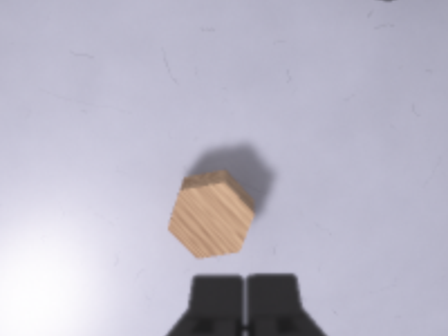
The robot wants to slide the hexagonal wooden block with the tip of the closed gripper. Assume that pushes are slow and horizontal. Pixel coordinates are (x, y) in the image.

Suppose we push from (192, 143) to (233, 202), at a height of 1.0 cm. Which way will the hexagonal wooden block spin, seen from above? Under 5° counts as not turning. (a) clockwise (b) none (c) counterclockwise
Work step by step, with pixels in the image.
In the image, it goes mostly down.
The center of mass is at (211, 214).
The push's line passes right of the center of mass.
Pushing down, right of the center of mass, turns it clockwise.
Answer: a
